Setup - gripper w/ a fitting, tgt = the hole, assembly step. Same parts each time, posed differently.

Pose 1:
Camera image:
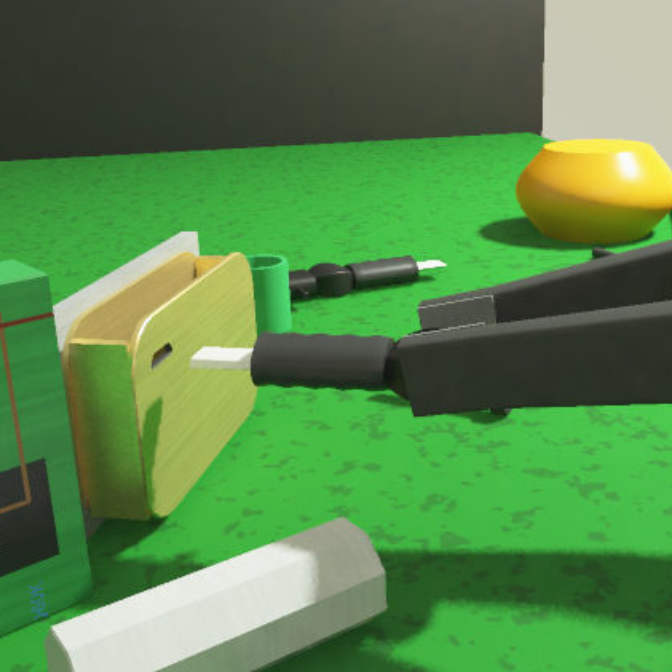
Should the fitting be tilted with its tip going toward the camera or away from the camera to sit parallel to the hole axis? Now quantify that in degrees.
0°
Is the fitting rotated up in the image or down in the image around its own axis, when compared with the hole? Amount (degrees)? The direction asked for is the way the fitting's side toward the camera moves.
0°
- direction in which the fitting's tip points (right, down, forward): [-0.98, -0.03, 0.20]
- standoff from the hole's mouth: 8.5 mm

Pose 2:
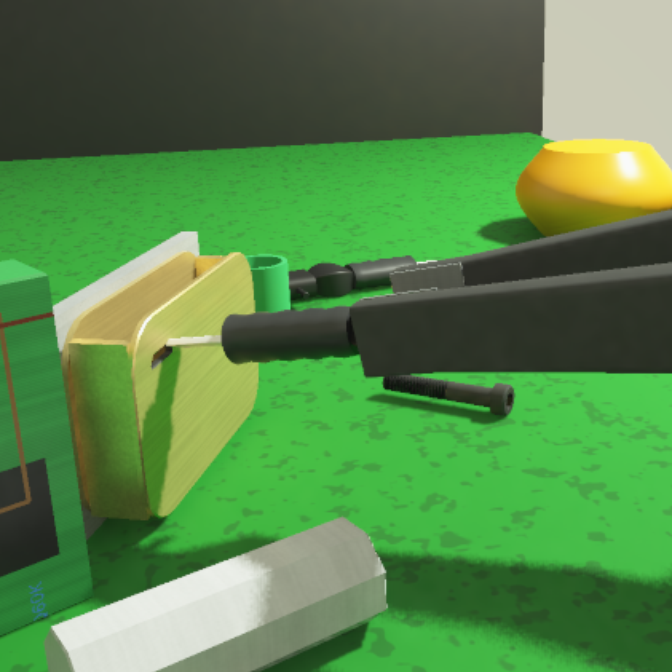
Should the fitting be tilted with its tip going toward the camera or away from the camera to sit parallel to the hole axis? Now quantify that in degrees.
toward, 4°
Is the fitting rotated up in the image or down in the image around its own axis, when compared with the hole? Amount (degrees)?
up, 22°
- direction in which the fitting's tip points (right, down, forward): [-0.96, 0.07, 0.26]
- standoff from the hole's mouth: 0.5 mm

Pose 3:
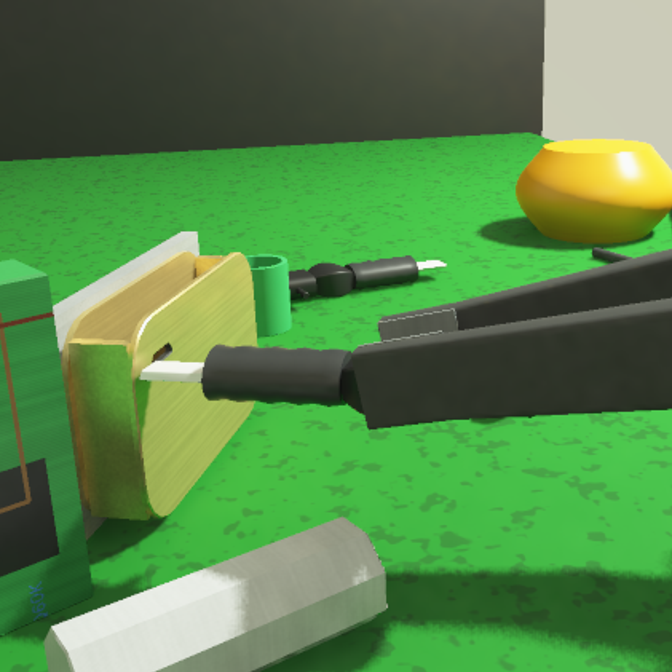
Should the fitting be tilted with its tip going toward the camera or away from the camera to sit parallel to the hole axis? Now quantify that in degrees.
0°
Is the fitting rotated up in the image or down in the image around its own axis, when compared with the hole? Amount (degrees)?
up, 5°
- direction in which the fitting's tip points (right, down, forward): [-0.98, -0.03, 0.20]
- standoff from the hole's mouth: 1.3 mm

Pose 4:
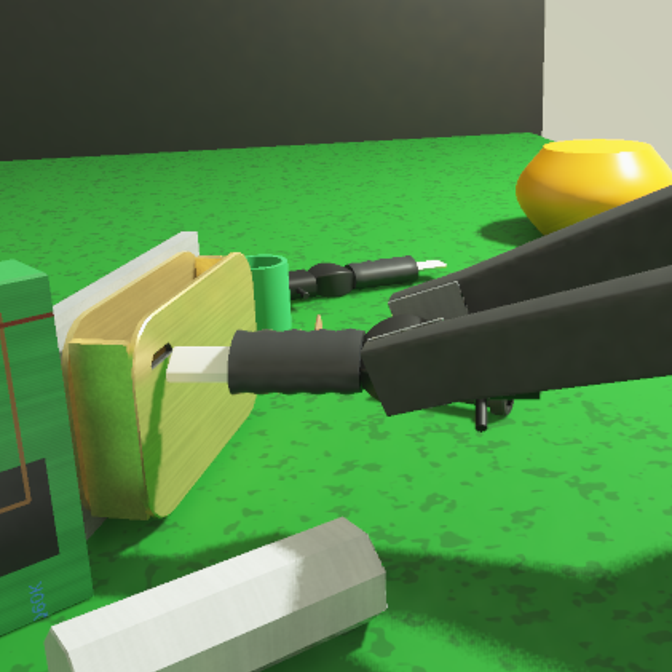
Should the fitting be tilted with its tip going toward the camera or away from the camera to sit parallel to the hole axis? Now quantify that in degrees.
away, 3°
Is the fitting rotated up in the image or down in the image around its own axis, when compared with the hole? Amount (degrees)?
down, 28°
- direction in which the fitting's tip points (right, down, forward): [-0.99, 0.01, 0.14]
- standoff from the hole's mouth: 2.0 mm

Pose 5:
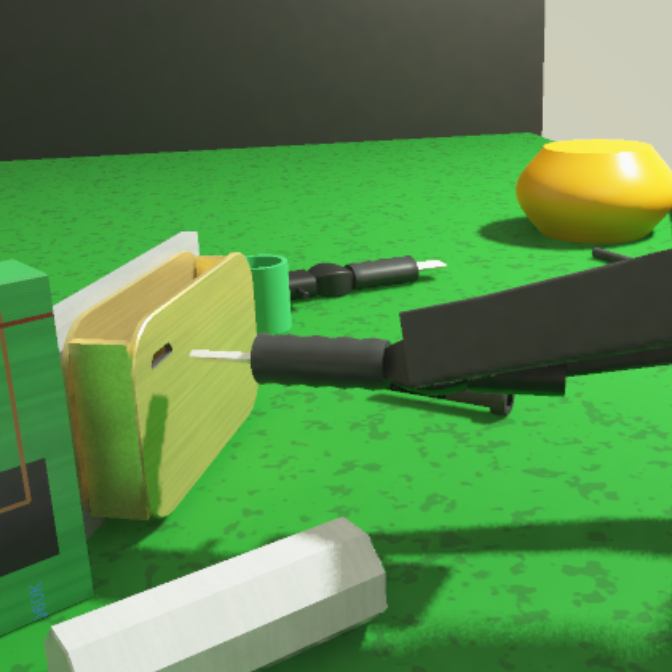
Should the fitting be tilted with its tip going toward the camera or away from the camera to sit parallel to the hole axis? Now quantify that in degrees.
away, 1°
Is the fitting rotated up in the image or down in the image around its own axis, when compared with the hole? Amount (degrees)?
up, 26°
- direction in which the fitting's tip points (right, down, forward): [-0.98, -0.04, 0.18]
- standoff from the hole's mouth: 7.4 mm

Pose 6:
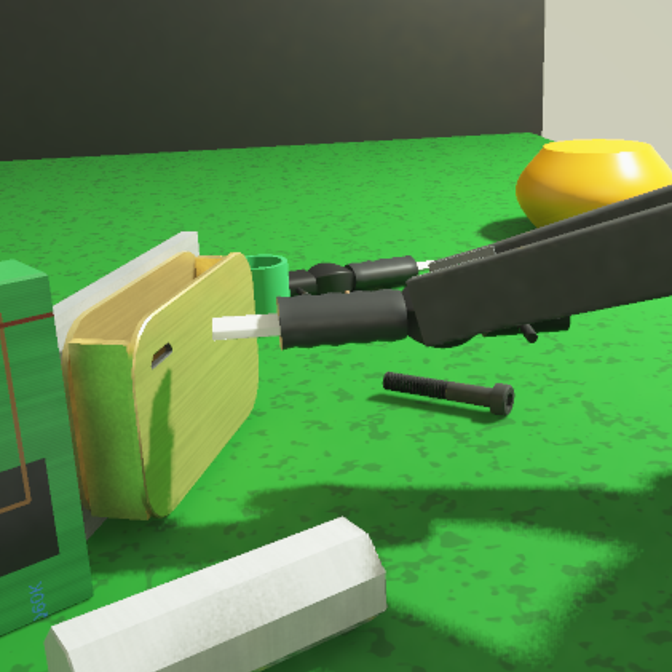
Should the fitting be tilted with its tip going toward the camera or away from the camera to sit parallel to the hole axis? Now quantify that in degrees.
away, 19°
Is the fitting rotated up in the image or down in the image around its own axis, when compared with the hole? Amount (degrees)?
down, 6°
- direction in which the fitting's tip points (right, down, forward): [-0.99, 0.07, -0.13]
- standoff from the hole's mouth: 10.2 mm

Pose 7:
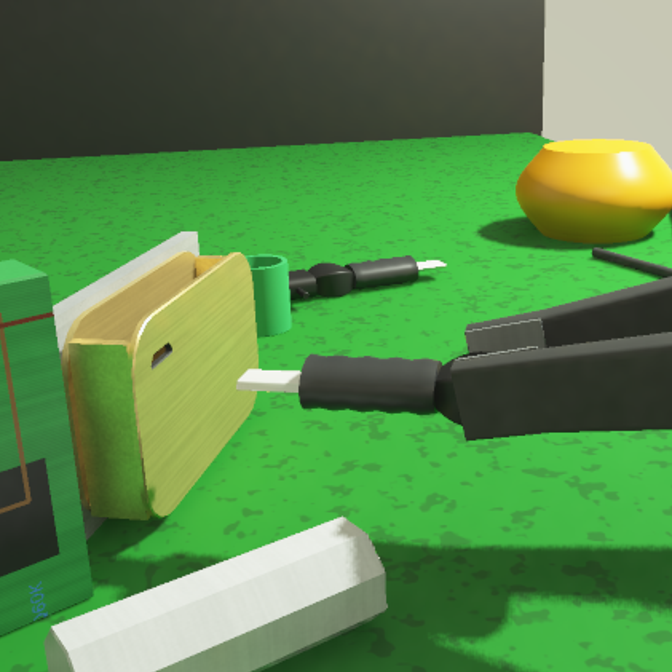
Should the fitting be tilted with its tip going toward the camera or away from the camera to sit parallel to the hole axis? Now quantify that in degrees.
0°
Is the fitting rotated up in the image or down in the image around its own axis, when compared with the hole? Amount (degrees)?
up, 2°
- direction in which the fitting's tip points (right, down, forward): [-0.98, -0.03, 0.20]
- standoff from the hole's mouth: 18.9 mm
